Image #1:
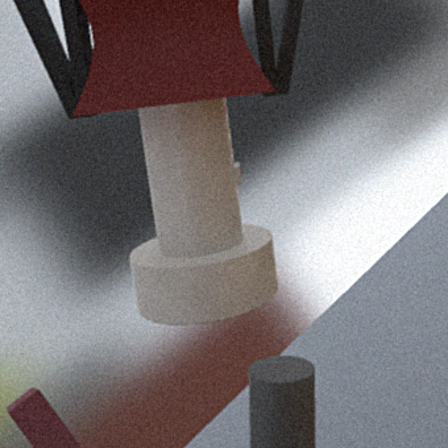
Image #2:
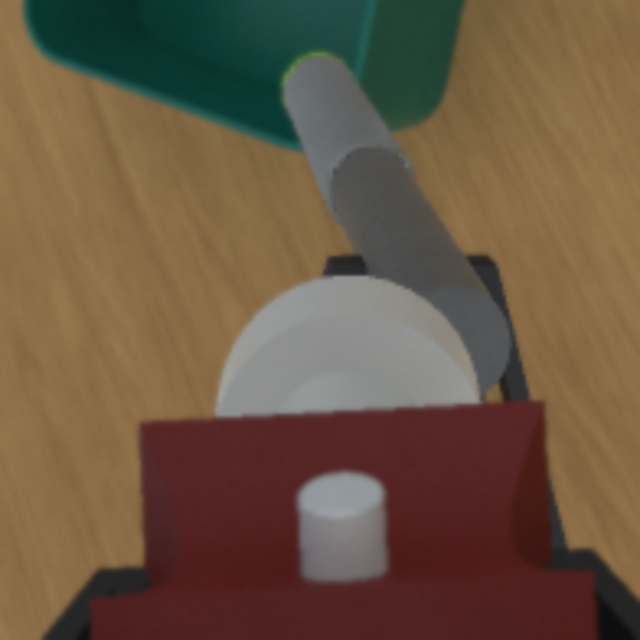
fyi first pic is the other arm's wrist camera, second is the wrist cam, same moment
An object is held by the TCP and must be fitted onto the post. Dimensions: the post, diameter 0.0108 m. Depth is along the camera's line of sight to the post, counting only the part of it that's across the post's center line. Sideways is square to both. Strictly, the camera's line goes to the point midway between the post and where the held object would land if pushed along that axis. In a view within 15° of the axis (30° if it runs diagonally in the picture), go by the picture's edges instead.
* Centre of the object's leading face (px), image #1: (209, 296)
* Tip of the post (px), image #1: (281, 368)
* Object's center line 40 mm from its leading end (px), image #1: (174, 46)
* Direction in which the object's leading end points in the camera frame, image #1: [0.12, 0.99, 0.12]
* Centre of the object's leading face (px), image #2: (348, 405)
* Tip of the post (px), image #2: (454, 345)
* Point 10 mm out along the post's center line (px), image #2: (475, 383)
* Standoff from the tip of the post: 12.3 mm
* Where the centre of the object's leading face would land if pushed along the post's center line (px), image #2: (333, 356)
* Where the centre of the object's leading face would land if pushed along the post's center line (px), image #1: (210, 371)

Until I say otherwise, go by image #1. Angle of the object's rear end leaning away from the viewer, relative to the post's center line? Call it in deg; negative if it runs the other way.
-4

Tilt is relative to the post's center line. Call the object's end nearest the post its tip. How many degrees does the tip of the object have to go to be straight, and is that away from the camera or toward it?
4°, toward the camera

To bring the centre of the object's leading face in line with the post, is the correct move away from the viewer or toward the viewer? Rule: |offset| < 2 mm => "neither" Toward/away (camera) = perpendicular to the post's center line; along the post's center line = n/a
neither

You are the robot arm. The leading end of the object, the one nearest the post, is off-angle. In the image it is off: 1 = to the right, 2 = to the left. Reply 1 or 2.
1

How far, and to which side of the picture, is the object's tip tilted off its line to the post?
6° to the right

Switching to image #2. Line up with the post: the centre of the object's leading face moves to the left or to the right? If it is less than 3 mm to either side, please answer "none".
Right
